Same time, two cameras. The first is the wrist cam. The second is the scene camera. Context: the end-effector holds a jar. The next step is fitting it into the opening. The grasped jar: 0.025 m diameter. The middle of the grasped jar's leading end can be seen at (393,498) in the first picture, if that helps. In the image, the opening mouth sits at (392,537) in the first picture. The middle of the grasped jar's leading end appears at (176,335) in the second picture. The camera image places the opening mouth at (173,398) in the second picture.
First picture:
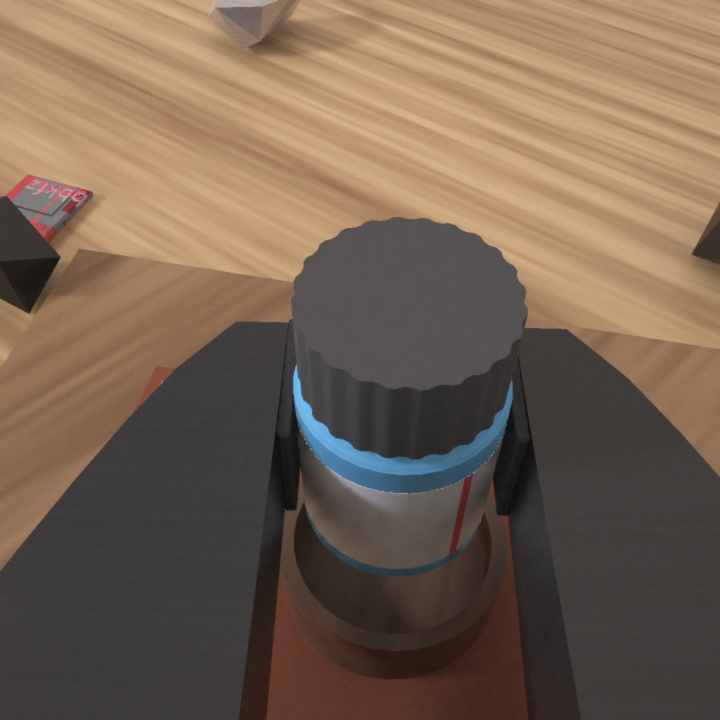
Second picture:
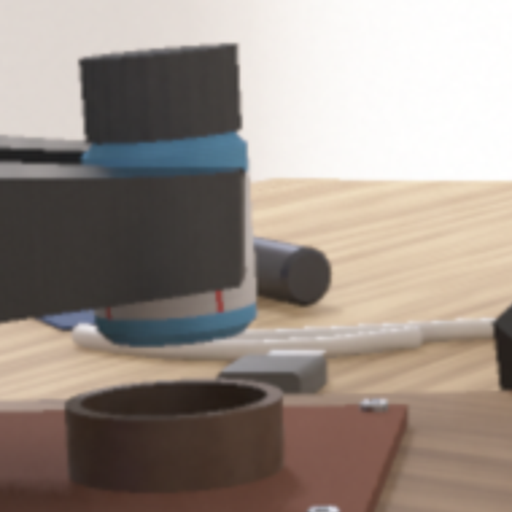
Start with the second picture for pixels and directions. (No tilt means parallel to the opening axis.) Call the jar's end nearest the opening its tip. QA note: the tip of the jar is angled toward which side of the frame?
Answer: Right
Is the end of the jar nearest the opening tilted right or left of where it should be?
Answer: right
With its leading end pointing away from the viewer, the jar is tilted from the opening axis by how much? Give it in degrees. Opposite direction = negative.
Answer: 0
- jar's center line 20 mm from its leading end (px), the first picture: (399,417)
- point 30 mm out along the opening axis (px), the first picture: (402,418)
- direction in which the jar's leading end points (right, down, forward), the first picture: [-0.01, 0.63, 0.78]
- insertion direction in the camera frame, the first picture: [-0.01, 0.65, 0.76]
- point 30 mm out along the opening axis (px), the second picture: (165,199)
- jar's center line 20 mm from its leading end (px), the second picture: (168,202)
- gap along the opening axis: 10 mm
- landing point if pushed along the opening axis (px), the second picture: (179,397)
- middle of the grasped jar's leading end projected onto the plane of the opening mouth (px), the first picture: (391,531)
